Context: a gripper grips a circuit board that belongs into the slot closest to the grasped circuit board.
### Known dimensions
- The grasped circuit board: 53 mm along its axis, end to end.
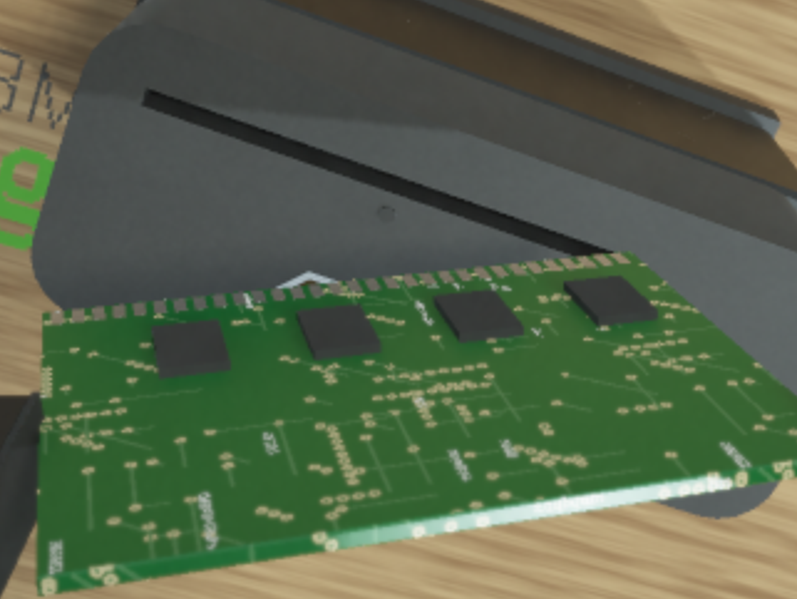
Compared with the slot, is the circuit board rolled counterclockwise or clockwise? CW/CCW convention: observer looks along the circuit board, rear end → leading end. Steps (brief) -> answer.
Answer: Across its leading end, its midline runs from (55, 318) to (620, 258)
Matched to the slot, that would run from (65, 211) to (602, 351)
So it's rolled about 21° counterclockwise
Final answer: counterclockwise

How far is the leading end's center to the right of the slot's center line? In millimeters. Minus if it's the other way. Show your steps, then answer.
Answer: Leading end at (353, 286), slot at (398, 185)
Gap along the axis ≈ 25.1 mm
Pushed straight in, it lands at (364, 212)
Its miss has a component of 29.6 px left
Scale that way ≈ 8.16 px/mm
Offset = 29.6 / 8.16 = 3.6 mm
Final answer: -3.6

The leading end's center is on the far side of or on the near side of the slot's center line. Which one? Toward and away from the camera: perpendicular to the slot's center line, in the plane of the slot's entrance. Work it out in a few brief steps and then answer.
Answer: Leading end at (353, 286), slot at (398, 185)
Gap along the axis ≈ 25.1 mm
Pushed straight in, it lands at (364, 212)
Its miss has a component of 30.4 px to the far side
Scale that way ≈ 7.71 px/mm
Offset = 30.4 / 7.71 = 3.9 mm
Final answer: far side

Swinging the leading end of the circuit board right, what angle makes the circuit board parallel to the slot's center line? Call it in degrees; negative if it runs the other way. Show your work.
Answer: Leading end at (353, 286)
50 mm back along its center line: (472, 501)
If it were straight, that would be at (316, 529)
The difference has a component of 151.7 px right
At about 13.18 px/mm, that's 151.7 / 13.18 = 11.5 mm
Its rear end leans asin(11.5 / 50) = 13° that way, so its leading end points left
Final answer: 13

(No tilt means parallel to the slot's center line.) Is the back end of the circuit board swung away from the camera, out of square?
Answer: No

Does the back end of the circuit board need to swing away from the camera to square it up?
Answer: Yes
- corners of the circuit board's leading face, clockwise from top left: (54, 310), (620, 251), (620, 264), (55, 325)
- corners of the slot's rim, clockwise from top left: (149, 89), (637, 260), (630, 276), (144, 106)
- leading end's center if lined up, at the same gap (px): (391, 256)
